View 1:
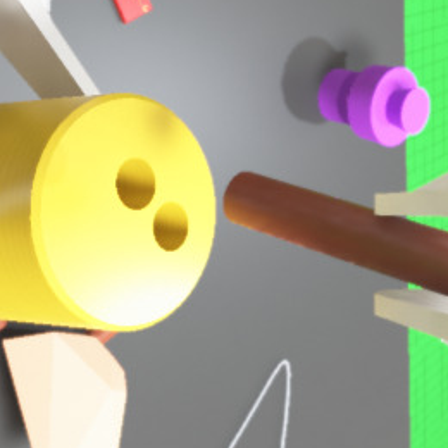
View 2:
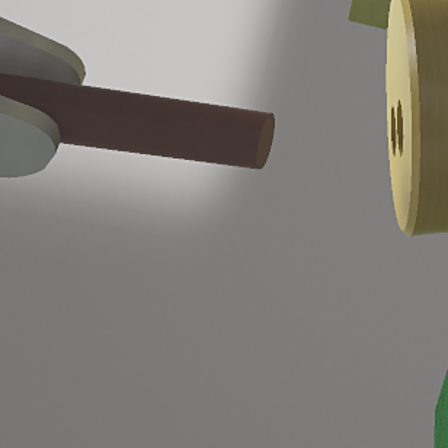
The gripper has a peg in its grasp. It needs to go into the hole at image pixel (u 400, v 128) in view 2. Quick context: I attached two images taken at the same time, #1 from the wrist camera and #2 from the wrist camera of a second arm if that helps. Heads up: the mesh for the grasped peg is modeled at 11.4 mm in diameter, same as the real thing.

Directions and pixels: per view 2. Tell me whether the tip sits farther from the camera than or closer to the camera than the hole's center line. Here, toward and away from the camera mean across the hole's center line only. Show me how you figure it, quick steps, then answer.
View 2: tip at [266, 141], hole at [400, 128]
View 1: tip at [242, 197], hole at [136, 184]
Let g be the gap along the axis, d the offset away from view 2's camera, and s the offset downward in view 2
s ≈ 1.1 mm
In view 2 it looks 25.9 mm out along the axis: 0.99 g + 0.1 d = 25.9
In view 1 it looks 3.1 mm across the axis (down is positive): 0.73 d - 0.69 s = 3.1
Solving: g = 25.6 mm, d = 5.3 mm
Answer: farther
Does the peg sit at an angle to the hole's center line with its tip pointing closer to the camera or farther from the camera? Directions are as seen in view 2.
closer
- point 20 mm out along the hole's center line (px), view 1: [207, 182]
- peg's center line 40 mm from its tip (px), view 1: [401, 248]
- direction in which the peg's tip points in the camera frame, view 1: [-0.85, -0.25, 0.47]
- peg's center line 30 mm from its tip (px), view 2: [101, 117]
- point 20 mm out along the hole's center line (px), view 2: [294, 133]
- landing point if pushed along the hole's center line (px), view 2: [397, 133]
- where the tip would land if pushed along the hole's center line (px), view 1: [151, 197]
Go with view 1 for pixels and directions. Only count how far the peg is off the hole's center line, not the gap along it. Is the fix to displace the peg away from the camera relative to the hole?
No
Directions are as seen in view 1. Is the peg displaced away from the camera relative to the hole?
Yes
